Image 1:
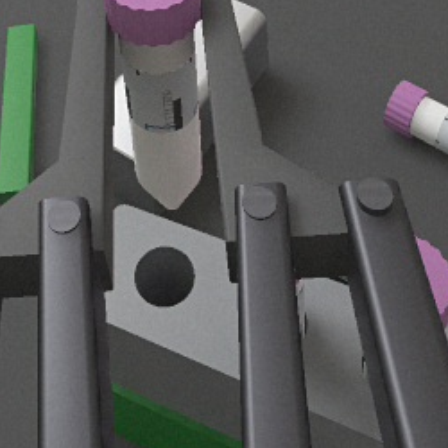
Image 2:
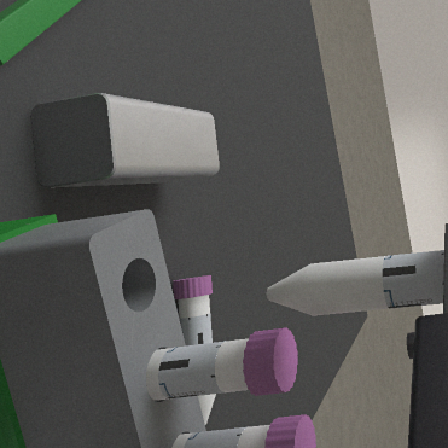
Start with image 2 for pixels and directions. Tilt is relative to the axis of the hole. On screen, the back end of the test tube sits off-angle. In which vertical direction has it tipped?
Down
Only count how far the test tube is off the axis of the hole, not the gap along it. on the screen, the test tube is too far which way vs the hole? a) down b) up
a
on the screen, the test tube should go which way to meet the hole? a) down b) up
b
